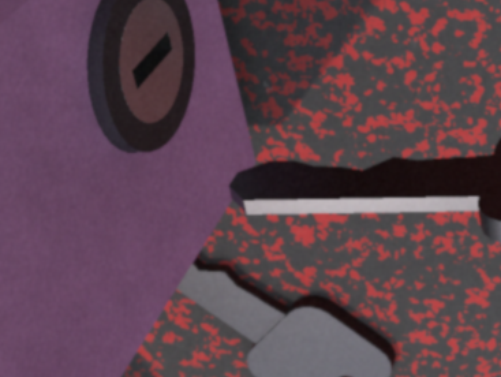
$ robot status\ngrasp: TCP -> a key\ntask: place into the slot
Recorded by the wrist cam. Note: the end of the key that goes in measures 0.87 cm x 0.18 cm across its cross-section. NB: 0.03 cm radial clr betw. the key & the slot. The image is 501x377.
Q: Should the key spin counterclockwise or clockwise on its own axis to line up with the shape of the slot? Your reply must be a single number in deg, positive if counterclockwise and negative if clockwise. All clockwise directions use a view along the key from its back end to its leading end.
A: 2
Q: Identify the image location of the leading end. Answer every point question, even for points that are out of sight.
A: (234, 185)
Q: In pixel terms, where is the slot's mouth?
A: (152, 59)
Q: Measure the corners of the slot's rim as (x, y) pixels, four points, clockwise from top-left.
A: (167, 30), (172, 49), (136, 89), (131, 70)
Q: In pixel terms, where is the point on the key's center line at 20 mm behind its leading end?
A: (403, 182)
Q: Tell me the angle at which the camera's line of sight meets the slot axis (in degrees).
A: 62
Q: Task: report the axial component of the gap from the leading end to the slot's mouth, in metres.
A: 0.0099
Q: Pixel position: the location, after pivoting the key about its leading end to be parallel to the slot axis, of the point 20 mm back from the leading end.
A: (403, 182)
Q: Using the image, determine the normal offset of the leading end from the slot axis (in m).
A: 0.0148
